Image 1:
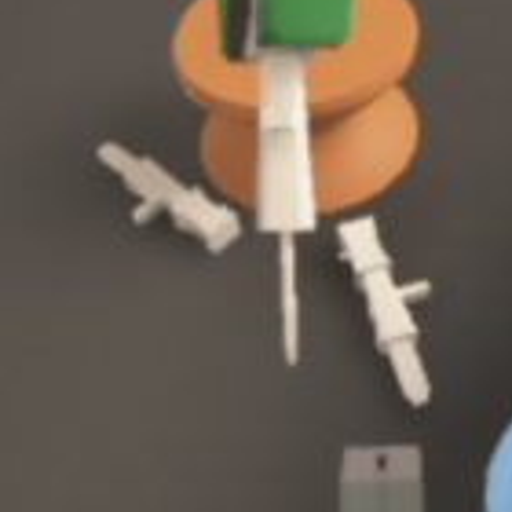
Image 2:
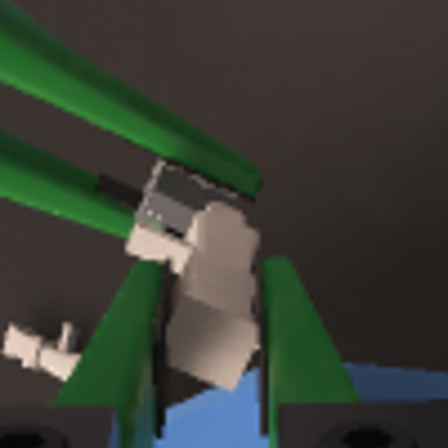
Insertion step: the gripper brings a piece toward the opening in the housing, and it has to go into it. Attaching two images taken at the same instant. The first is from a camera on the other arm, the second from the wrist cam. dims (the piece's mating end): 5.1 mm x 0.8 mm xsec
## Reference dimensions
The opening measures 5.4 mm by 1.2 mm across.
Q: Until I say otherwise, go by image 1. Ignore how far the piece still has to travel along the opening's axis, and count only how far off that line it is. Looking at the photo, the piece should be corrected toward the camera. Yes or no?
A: Yes
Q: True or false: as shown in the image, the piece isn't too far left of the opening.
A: False
